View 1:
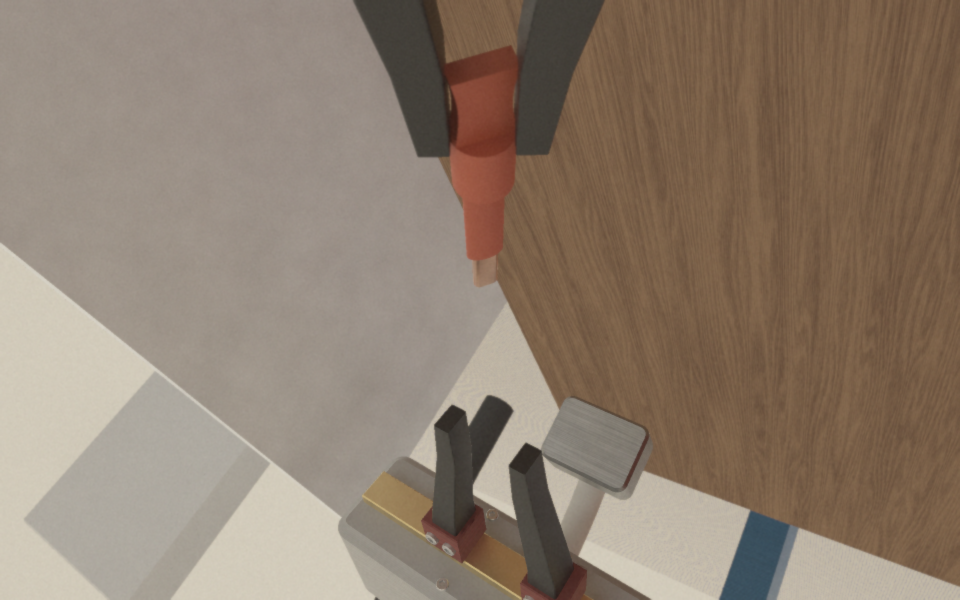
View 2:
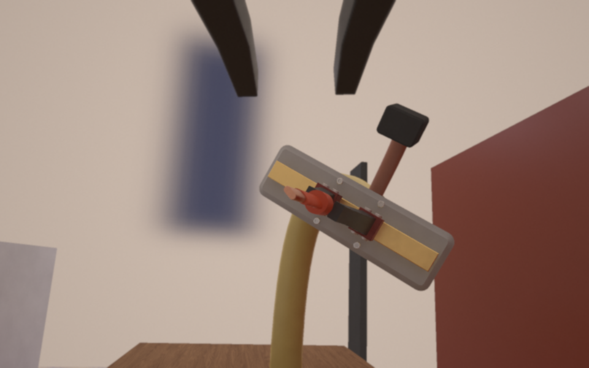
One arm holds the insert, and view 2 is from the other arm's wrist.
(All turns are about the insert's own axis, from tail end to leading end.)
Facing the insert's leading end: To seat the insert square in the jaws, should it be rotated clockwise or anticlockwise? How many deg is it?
19 degrees anticlockwise
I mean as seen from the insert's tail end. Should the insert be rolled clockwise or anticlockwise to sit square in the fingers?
Clockwise
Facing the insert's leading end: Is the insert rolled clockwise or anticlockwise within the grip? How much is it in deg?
19 degrees clockwise
